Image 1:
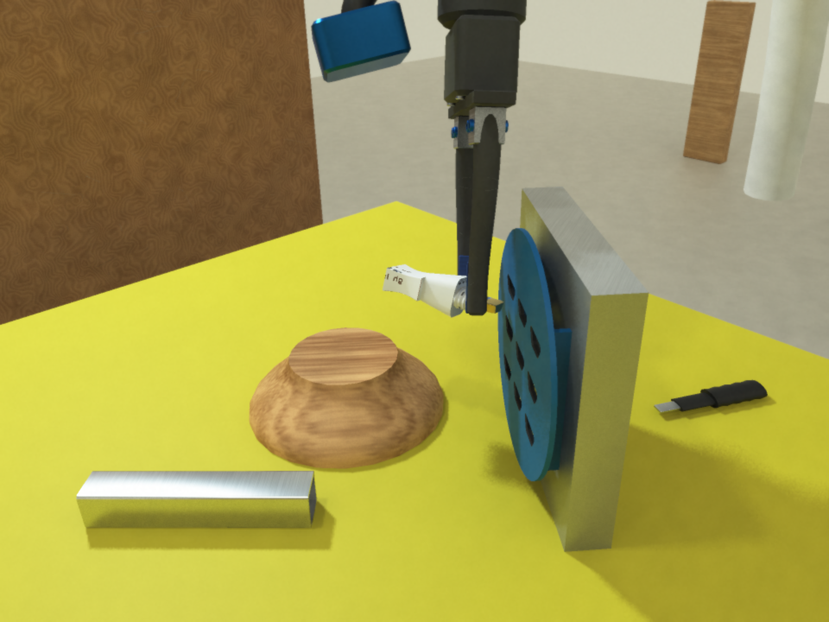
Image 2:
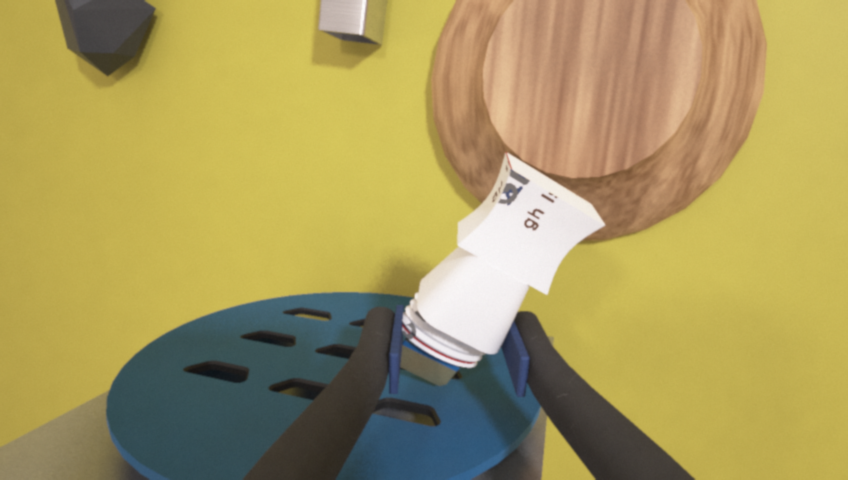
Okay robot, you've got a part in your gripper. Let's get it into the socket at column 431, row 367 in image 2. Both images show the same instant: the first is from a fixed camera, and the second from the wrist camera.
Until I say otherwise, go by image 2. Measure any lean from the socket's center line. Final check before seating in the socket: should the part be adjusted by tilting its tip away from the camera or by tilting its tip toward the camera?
It should be adjusted by tilting its tip 15° toward the camera.

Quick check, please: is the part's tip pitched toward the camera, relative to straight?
No

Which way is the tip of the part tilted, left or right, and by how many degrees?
Left, 27 degrees

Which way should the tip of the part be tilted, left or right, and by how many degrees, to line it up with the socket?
Right, 27 degrees

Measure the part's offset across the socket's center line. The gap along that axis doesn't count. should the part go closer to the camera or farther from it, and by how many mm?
farther from the camera, 13.0 mm

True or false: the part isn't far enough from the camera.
True

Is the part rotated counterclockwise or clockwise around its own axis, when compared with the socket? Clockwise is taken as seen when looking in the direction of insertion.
counterclockwise

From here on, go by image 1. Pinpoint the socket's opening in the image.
(509, 329)

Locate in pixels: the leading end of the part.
(498, 308)

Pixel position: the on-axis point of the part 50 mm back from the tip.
(413, 283)

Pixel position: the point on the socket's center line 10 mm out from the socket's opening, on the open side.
(490, 330)

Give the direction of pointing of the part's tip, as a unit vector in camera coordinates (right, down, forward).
[0.90, 0.27, -0.35]

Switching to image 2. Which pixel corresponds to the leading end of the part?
(417, 369)

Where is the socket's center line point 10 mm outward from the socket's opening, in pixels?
(433, 337)

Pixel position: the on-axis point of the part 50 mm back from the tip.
(522, 229)

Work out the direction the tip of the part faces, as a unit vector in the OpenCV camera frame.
[-0.51, 0.76, 0.40]

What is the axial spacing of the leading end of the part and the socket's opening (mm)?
6.0 mm

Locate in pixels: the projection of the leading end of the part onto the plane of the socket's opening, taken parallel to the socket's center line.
(416, 389)

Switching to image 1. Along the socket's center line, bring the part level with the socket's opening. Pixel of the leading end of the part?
(510, 307)
